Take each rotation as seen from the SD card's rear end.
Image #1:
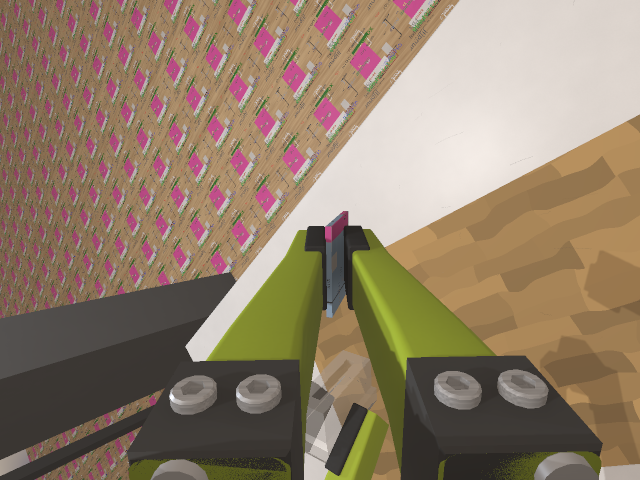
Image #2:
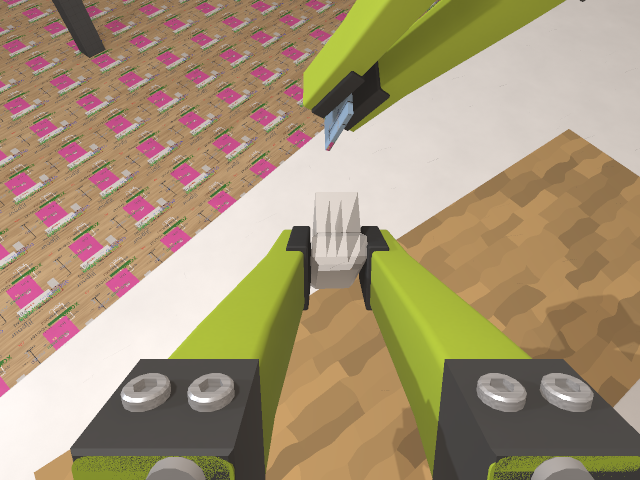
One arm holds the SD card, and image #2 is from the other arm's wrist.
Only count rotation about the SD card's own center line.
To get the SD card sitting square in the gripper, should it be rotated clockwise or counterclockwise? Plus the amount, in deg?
17° counterclockwise
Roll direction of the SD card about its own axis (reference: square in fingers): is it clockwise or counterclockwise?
clockwise
